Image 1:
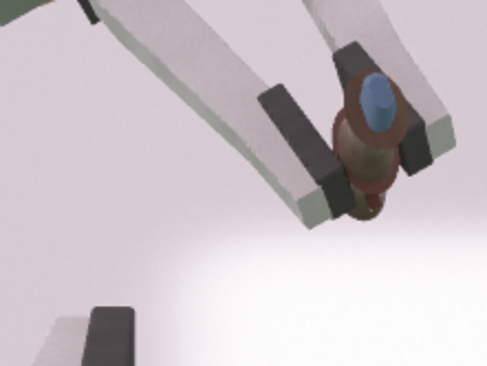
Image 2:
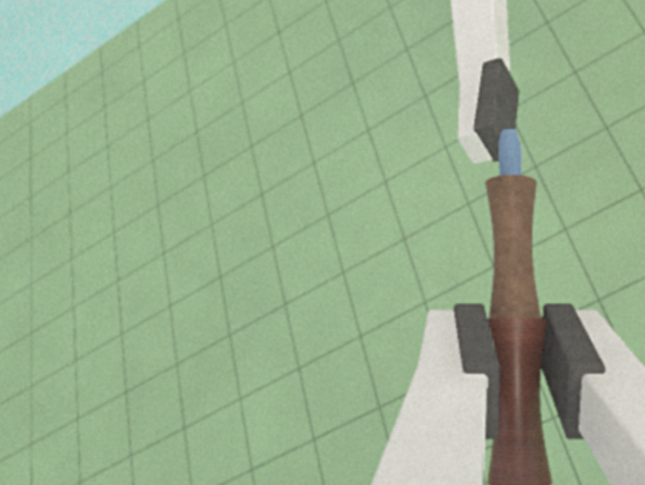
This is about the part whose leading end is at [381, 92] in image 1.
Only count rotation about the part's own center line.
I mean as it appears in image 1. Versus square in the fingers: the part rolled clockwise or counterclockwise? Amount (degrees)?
Clockwise, 13 deg
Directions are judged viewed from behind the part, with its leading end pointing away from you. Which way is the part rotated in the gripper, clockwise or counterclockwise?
Counterclockwise
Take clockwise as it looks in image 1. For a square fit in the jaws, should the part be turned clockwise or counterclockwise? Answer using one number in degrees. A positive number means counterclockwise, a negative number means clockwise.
13
